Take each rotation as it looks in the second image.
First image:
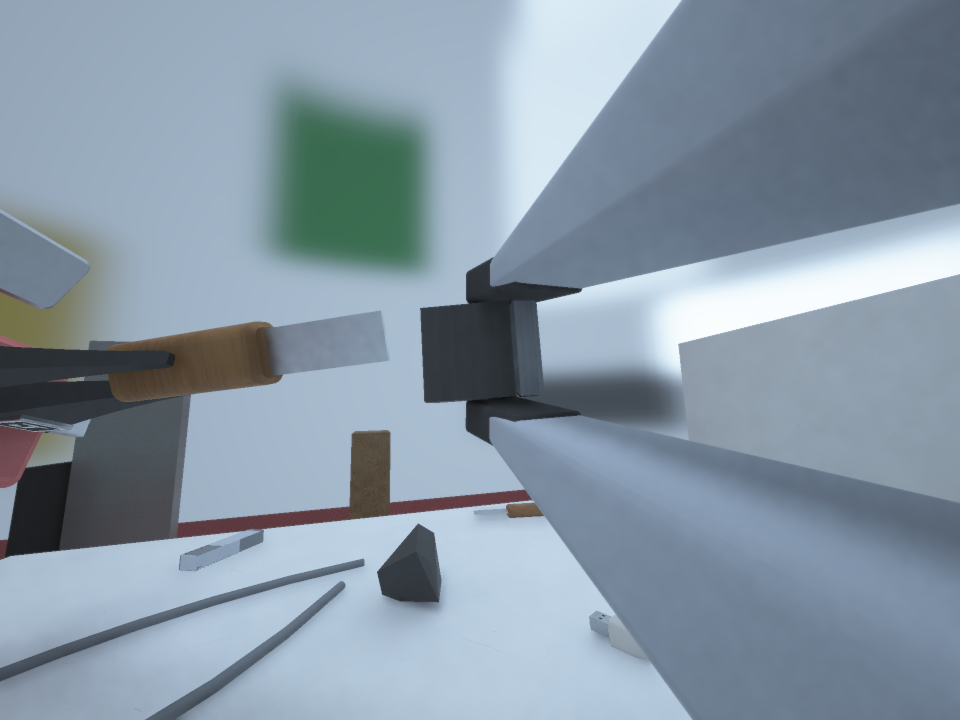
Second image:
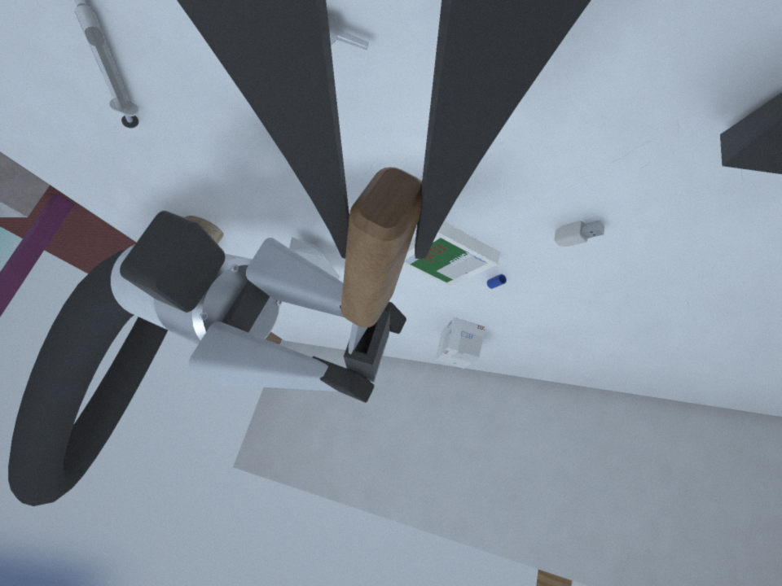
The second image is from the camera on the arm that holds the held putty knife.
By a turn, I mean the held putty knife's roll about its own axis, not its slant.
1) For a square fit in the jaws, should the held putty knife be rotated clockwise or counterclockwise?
counterclockwise
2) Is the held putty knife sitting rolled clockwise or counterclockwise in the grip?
clockwise
